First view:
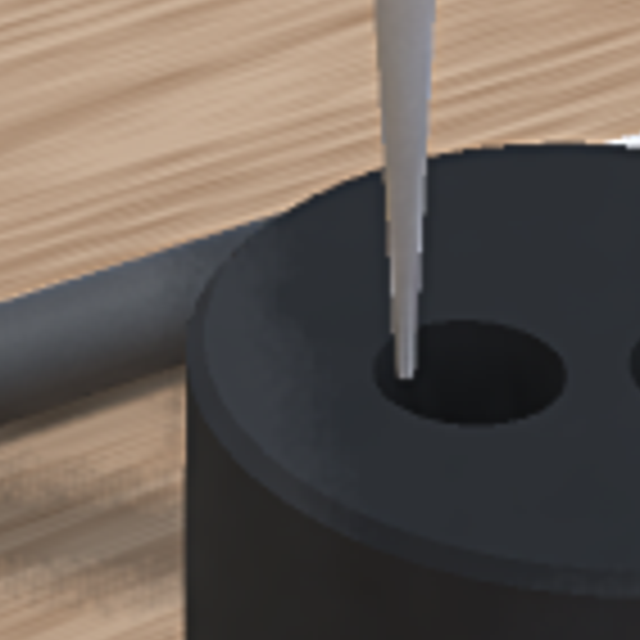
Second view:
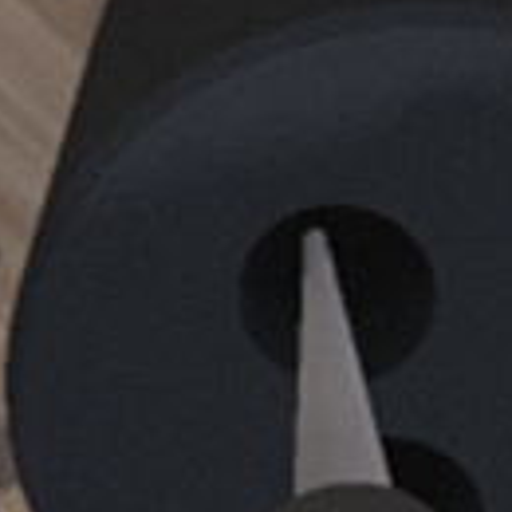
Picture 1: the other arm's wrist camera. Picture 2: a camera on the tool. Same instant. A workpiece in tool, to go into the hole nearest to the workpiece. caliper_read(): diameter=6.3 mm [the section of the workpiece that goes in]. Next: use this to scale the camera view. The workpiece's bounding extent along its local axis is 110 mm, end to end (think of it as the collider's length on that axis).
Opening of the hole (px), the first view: [469, 371]
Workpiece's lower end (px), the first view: [405, 374]
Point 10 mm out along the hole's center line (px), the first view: [475, 254]
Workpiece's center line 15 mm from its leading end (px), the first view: [404, 188]
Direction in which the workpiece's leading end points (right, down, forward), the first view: [-0.02, 0.89, 0.45]
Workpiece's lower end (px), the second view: [315, 238]
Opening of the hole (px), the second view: [337, 295]
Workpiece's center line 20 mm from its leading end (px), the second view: [327, 350]
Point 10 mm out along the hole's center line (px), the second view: [335, 357]
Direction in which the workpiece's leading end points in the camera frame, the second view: [-0.08, -0.35, 0.93]
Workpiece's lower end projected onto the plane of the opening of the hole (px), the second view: [315, 237]
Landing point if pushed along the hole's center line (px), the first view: [404, 377]
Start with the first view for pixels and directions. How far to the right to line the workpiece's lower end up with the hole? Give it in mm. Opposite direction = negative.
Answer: +5
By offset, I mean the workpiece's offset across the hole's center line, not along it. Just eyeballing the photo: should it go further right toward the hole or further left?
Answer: It should go further right.
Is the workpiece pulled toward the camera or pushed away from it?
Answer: pulled
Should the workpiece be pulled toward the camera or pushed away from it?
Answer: pushed
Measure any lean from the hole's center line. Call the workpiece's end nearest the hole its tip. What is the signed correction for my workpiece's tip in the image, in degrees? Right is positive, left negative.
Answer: -2°
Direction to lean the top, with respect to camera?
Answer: Toward the camera.
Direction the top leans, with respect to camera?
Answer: Away from the camera.
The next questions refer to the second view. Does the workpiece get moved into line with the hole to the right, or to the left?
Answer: right
